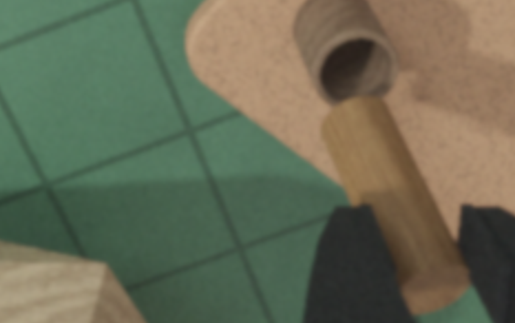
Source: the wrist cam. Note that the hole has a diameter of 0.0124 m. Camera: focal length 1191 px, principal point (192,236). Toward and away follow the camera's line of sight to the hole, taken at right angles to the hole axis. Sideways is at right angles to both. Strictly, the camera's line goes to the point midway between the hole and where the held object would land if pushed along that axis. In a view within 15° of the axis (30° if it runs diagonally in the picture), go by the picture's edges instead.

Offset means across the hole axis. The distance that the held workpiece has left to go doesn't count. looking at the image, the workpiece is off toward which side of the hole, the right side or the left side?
the left side
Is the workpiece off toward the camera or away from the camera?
away from the camera
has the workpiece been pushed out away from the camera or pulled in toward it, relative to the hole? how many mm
pushed out away from the camera, 7 mm
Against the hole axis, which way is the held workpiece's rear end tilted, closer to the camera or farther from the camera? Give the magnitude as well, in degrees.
Farther, 20 degrees
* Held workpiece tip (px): (354,122)
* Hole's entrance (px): (356,72)
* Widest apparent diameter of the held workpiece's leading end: 73 px
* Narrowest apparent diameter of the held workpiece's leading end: 45 px
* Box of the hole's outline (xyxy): [320, 37, 392, 105]
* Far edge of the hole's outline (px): (369,100)
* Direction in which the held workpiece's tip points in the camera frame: [-0.25, -0.77, 0.59]
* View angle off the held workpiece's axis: 51 degrees
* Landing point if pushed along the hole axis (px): (350,112)
